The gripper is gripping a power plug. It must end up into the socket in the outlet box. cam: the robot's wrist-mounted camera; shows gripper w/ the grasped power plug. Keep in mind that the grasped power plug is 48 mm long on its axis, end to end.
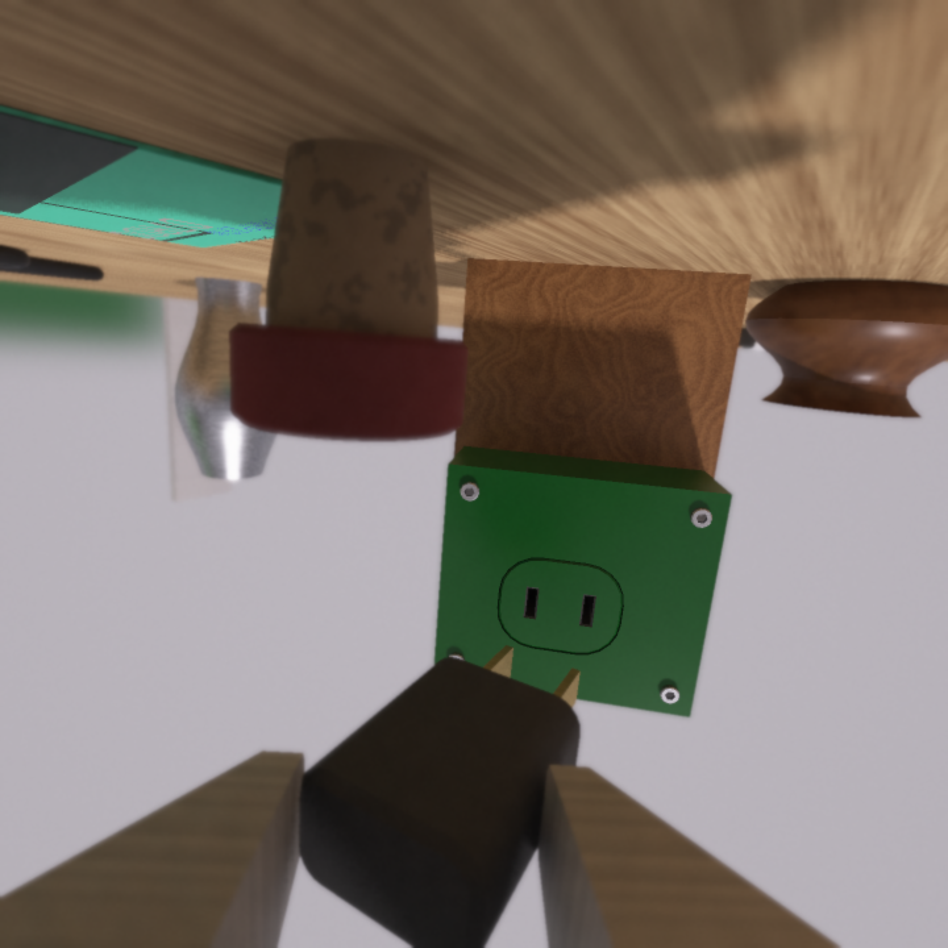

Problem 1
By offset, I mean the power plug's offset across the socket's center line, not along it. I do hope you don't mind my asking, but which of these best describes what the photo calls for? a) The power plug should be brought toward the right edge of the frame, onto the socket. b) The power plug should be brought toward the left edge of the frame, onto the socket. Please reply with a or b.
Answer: a
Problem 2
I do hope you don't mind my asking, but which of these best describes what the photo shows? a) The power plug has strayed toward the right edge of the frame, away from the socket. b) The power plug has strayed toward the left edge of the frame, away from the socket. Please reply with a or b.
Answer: b
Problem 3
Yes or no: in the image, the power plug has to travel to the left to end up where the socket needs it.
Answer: No
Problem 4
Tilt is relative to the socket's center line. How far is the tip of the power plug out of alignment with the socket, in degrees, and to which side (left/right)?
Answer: 20 degrees, right
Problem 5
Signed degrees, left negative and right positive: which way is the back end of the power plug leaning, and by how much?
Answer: -20°
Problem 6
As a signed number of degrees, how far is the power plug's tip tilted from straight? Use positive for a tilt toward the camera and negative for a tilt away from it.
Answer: -2°
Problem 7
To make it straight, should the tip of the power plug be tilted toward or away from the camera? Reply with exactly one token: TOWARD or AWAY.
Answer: TOWARD
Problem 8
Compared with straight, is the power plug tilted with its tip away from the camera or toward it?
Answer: It's tilted with its tip away from the camera.
